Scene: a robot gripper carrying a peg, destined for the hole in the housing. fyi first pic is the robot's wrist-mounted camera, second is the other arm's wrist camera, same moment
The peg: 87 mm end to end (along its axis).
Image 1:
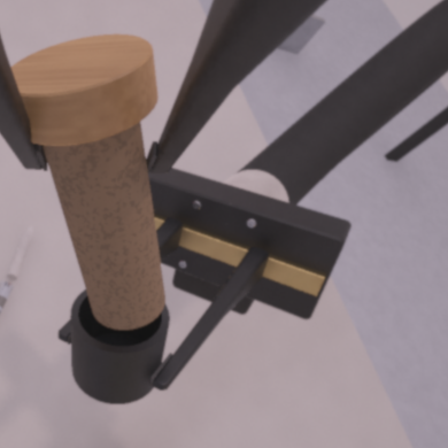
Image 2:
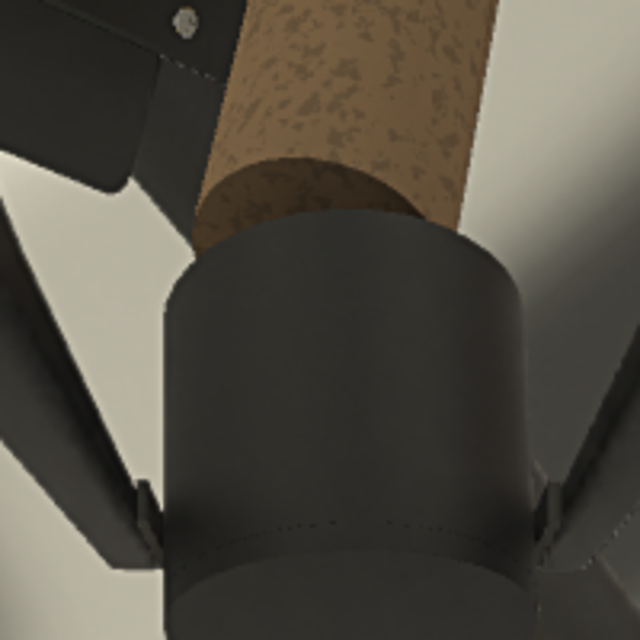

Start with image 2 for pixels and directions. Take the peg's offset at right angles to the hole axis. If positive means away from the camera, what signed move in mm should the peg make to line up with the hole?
+1 mm

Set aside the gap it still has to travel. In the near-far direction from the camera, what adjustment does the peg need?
Move it farther from the camera.

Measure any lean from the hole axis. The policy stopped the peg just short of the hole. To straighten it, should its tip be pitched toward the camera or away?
Its tip should be pitched away from the camera.

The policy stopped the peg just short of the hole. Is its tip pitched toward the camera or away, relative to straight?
Its tip is pitched toward the camera.

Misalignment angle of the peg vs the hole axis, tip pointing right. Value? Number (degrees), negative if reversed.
-11

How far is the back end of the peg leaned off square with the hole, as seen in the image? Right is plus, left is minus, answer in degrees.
11°
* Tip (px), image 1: x=128, y=301
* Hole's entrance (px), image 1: x=120, y=313
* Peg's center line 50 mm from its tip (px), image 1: x=103, y=188
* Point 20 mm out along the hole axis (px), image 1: x=123, y=275
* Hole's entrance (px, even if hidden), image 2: x=343, y=334
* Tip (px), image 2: x=319, y=267
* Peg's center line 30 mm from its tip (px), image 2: x=365, y=55
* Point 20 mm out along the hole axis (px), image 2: x=339, y=169
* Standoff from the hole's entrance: 7 mm
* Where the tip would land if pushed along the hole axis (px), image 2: x=321, y=327
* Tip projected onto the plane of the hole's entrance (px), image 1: x=127, y=314
